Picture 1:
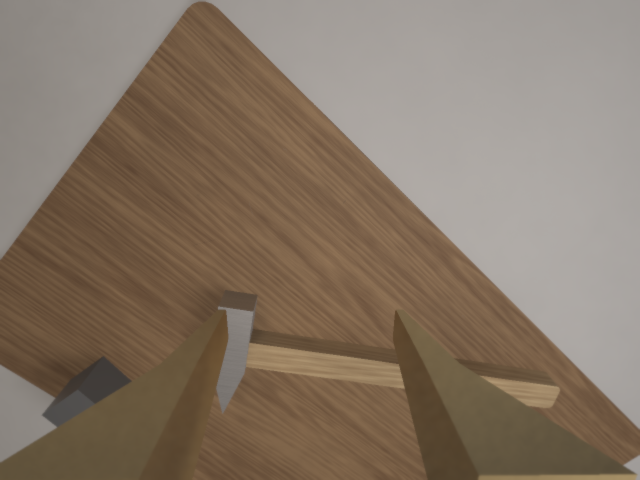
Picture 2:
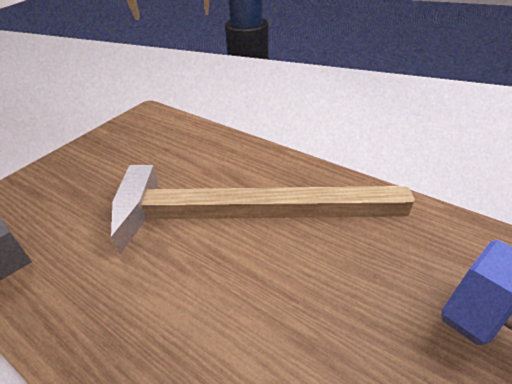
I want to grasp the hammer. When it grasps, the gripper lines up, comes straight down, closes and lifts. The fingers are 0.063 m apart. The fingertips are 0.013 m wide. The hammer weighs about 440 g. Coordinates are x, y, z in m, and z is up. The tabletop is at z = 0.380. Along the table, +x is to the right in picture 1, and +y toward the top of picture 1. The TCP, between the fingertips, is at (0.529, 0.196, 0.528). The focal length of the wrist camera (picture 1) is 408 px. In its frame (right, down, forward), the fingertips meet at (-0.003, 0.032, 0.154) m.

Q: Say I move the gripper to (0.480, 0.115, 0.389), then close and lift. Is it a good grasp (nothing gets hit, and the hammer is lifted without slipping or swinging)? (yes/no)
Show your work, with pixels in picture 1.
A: Open fingertips: (207, 316) and (289, 316)
Their height above the table: 0.009 m
Way in: clear.
The fingers overlap it by 0.016 m from their tips.
Width at the pads: 0.028 m
Once gripped, the pads press on it head-on.
Weight: about 440 g
Center of mass: (259, 348), 0.031 m horizontally from the middle of where it's gripped
The pads can hold that.
Answer: yes

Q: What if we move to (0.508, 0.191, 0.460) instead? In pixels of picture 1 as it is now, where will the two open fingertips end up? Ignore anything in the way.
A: (214, 262) and (332, 263)

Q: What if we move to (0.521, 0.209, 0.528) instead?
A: (202, 293) and (374, 293)

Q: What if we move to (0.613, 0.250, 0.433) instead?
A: (406, 144) and (519, 145)

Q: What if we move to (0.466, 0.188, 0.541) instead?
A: (43, 365) and (222, 365)

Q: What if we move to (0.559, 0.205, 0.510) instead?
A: (307, 279) and (460, 279)

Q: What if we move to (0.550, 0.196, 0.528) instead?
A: (284, 323) and (449, 323)

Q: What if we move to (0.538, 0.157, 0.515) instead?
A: (261, 383) and (403, 383)
